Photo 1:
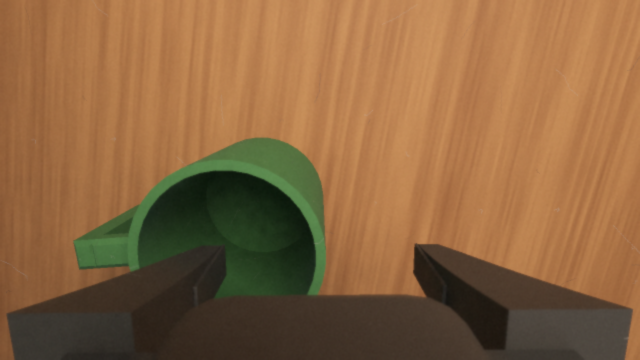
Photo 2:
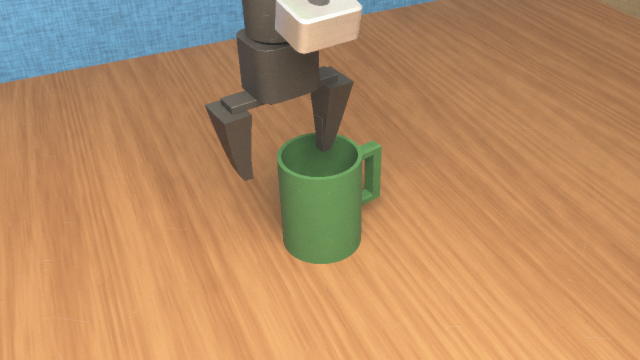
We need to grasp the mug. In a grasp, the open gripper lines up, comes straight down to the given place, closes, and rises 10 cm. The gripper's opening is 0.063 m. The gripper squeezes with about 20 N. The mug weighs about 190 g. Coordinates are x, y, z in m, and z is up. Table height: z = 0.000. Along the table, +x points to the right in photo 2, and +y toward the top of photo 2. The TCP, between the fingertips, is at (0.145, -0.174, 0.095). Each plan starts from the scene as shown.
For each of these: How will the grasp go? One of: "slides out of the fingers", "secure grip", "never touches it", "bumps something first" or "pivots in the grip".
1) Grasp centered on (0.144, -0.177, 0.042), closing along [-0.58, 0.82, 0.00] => slides out of the fingers
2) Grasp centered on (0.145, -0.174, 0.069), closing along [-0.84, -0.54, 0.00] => secure grip
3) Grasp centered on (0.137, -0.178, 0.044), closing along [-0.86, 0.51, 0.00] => bumps something first
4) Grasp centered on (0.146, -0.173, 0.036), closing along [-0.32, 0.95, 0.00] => bumps something first
